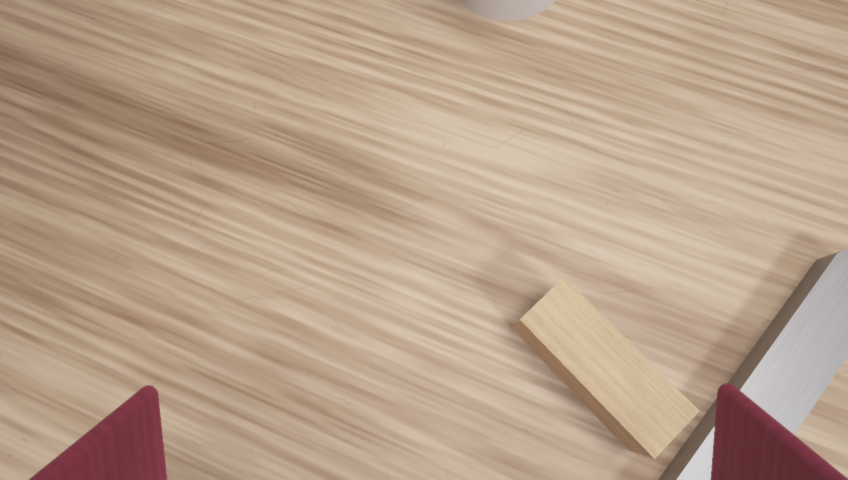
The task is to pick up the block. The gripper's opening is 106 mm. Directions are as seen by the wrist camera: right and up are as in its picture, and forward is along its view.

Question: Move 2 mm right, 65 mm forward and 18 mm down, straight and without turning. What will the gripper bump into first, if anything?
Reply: Nothing

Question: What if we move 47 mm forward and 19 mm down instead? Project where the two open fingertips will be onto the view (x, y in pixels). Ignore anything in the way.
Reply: (243, 444) and (622, 444)

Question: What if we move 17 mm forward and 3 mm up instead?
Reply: (199, 395) and (672, 394)
